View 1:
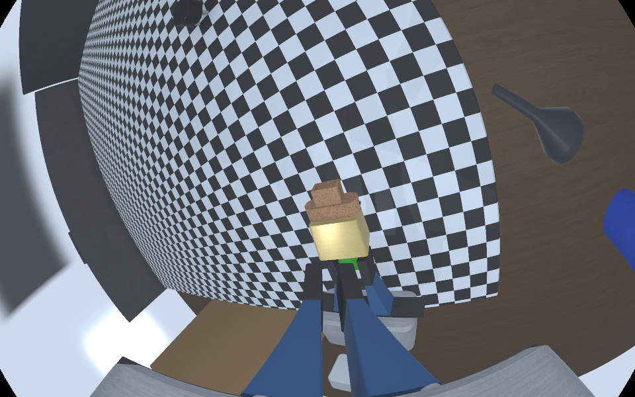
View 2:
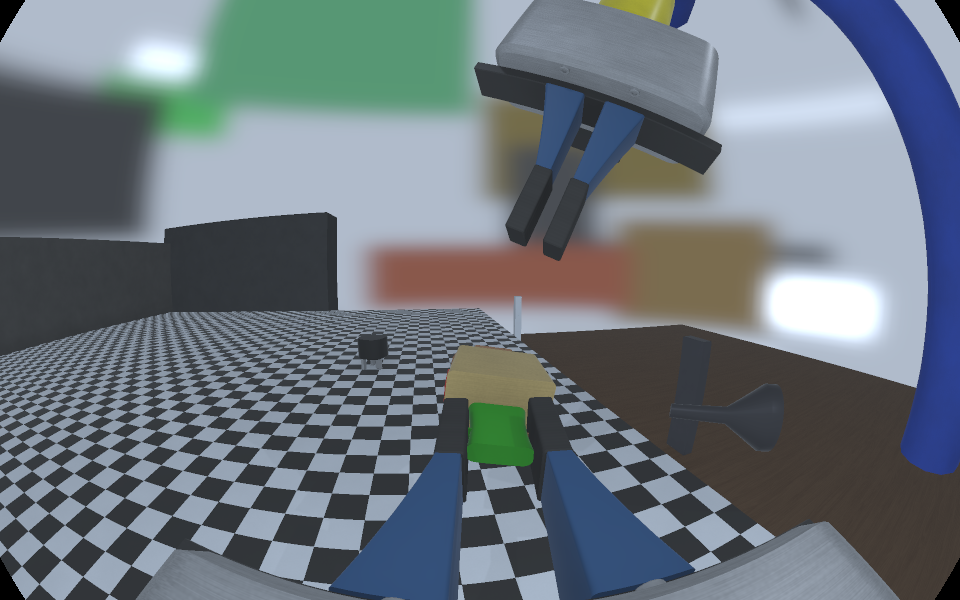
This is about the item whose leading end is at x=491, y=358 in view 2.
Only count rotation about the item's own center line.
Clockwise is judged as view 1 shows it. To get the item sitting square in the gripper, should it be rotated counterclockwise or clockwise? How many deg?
8.1 degrees clockwise
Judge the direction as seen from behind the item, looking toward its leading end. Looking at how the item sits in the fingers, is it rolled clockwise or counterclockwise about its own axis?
Clockwise
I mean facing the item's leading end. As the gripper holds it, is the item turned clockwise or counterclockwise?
Counterclockwise
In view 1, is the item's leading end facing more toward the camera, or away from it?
Toward
